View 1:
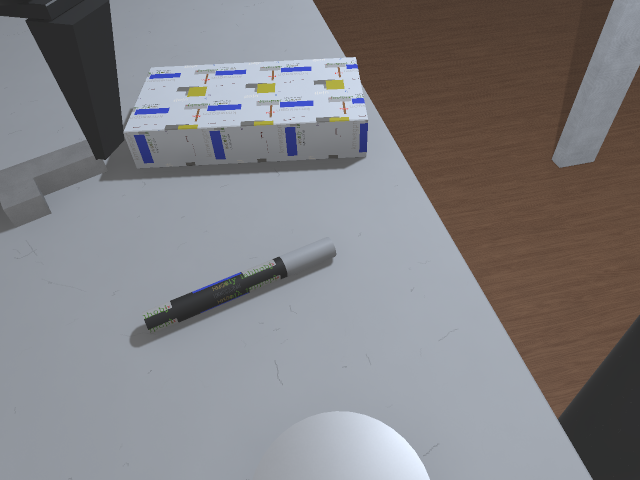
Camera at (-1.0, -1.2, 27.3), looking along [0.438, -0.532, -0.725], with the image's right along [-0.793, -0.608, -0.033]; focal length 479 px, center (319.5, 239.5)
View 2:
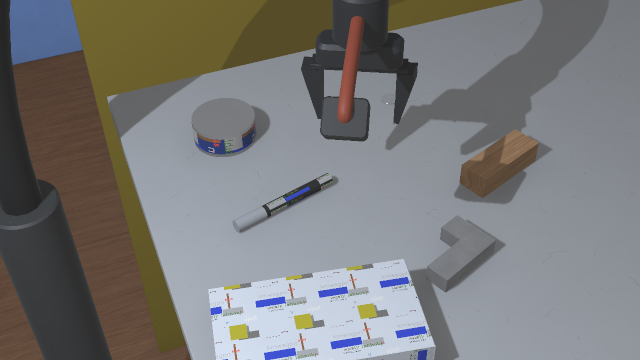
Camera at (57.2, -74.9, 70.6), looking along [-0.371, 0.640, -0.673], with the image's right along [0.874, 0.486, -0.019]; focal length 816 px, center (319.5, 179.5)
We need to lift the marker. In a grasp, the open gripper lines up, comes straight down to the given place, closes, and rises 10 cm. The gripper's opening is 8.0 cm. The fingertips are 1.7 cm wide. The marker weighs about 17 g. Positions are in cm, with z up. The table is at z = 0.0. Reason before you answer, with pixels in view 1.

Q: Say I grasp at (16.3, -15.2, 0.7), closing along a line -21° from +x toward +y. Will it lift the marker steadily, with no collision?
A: Open fingertips: (236, 244) and (286, 318)
Their height above the table: 0.7 cm
Way in: clear.
The fingers overlap it by 1.0 cm from their tips.
Width at the pads: 1.6 cm
Once gripped, the pads press on it head-on.
Weight: about 17 g
Center of mass: (244, 282), 1.1 cm horizontally from the middle of where it's gripped
The pads can hold that.
Answer: Yes
